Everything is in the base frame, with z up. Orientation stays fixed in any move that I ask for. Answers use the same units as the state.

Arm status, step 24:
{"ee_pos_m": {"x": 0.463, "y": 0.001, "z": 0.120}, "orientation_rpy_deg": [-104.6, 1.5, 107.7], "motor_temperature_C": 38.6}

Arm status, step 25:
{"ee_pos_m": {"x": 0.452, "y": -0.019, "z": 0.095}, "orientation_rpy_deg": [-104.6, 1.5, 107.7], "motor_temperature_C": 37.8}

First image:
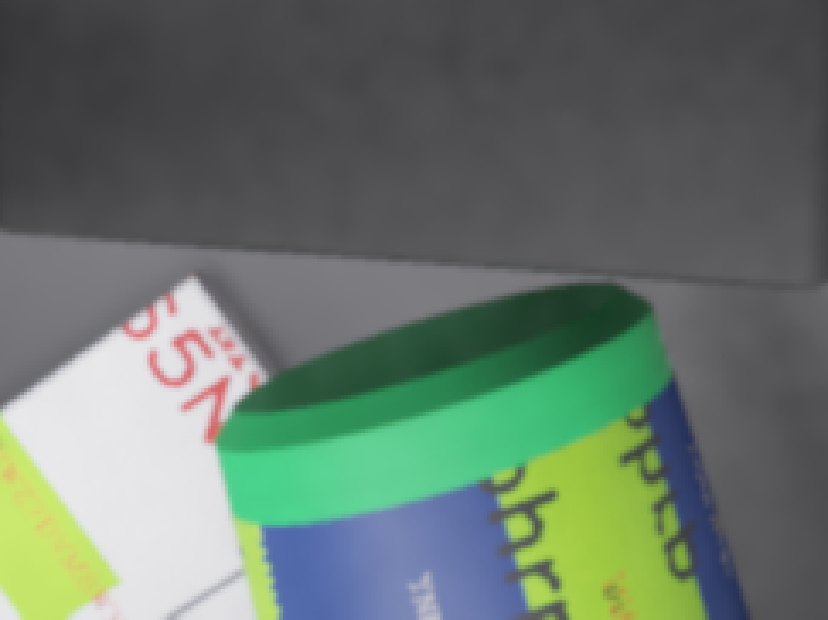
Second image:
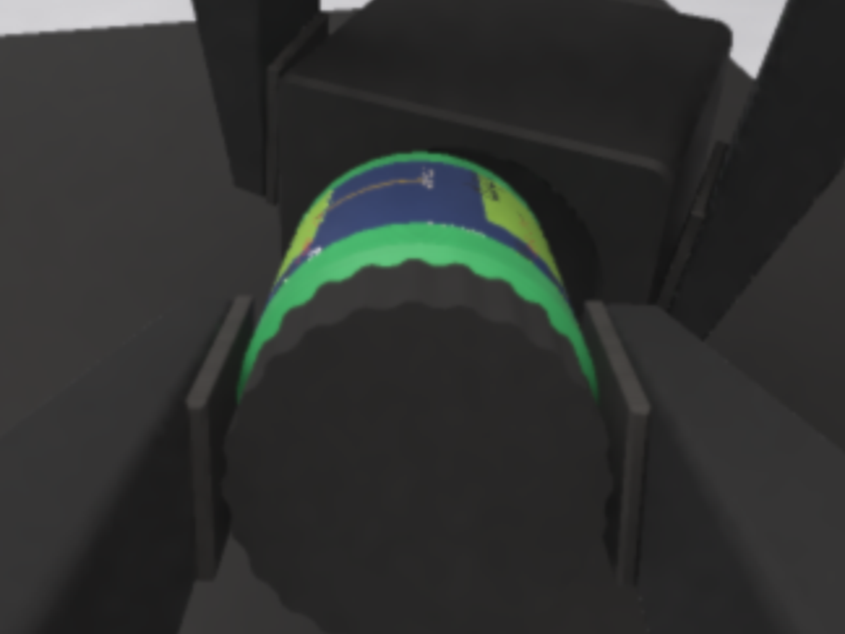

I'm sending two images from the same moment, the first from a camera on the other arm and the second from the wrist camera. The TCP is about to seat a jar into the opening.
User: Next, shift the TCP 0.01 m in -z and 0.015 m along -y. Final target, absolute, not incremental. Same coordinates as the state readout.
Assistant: {"x": 0.452, "y": -0.034, "z": 0.085}
